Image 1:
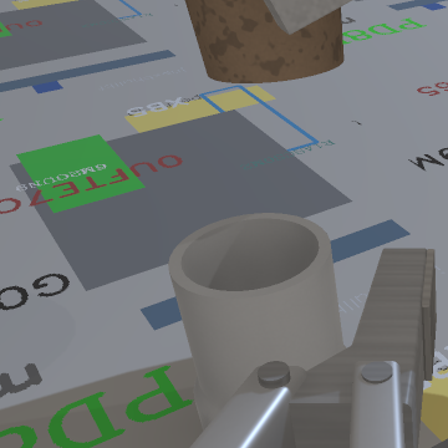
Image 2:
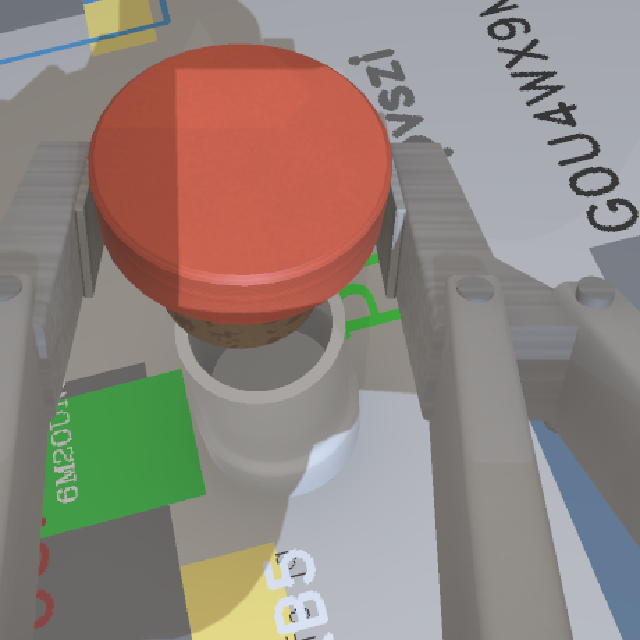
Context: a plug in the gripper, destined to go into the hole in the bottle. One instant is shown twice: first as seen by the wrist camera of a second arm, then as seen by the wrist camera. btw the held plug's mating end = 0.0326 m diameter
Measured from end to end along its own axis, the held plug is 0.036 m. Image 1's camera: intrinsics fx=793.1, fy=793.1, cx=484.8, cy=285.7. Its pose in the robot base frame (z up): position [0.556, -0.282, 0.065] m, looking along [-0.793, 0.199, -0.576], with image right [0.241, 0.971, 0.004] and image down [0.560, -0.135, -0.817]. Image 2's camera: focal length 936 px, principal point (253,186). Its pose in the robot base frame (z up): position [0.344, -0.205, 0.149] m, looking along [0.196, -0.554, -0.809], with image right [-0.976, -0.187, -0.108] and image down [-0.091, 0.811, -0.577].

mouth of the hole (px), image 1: (251,252)
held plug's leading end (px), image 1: (276,65)
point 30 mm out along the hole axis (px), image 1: (229,141)
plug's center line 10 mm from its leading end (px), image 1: (268,19)
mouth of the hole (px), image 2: (259,322)
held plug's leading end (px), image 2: (240,273)
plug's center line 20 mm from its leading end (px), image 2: (240,211)
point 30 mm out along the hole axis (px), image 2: (244,254)
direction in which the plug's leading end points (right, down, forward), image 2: [-0.01, 0.59, 0.81]
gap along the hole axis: 45.1 mm
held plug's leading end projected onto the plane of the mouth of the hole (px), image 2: (264,376)
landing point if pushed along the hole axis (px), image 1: (302,238)

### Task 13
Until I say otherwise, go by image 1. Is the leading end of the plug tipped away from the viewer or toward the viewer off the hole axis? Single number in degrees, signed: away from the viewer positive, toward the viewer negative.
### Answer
-7

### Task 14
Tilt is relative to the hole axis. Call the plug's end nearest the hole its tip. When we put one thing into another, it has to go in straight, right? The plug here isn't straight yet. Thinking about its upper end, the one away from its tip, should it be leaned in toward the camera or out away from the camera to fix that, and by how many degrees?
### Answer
In toward the camera, 7 degrees.

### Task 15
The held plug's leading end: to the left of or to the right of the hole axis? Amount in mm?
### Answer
13.0 mm right

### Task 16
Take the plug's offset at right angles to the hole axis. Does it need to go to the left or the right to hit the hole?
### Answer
left

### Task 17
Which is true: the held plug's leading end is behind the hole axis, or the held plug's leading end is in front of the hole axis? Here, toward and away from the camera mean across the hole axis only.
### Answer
behind

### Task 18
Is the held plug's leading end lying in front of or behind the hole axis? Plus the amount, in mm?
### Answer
2.9 mm behind

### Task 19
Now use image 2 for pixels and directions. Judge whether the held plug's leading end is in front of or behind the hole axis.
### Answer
in front

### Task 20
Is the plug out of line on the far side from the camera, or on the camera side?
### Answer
On the camera side, 13.2 mm.
